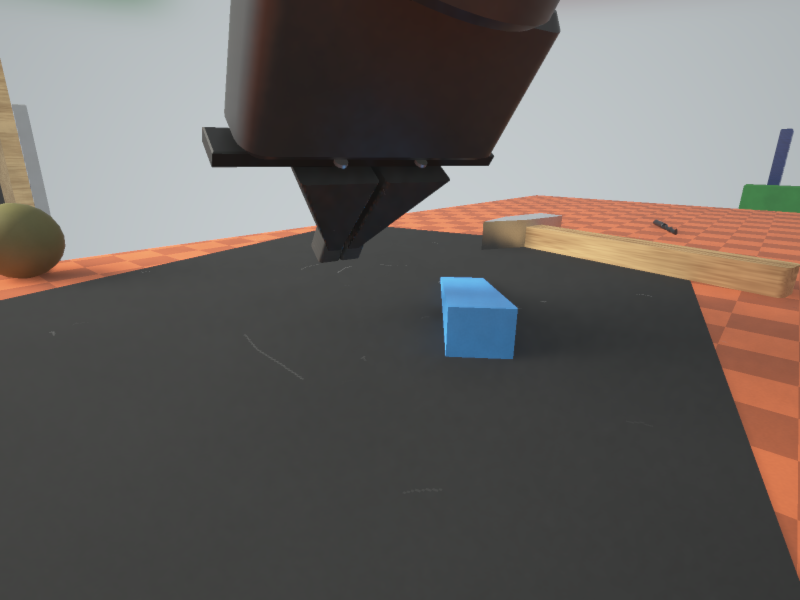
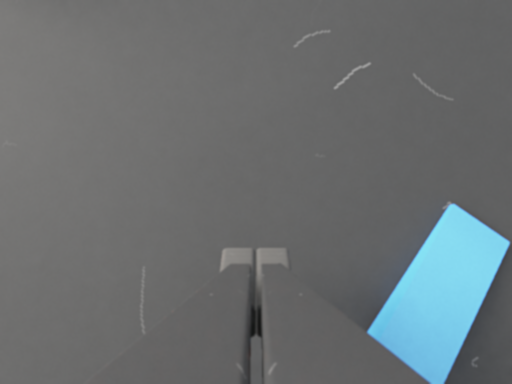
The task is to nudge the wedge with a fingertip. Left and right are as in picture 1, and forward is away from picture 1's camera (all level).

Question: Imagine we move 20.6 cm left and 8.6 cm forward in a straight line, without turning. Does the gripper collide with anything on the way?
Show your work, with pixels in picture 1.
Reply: Path of the gripper's tip: (335, 251) to (37, 221)
Height above the table: 3.1 cm to 3.1 cm
After 18.9 cm, a finger hits the ball at (51, 222).
Answer: Yes.
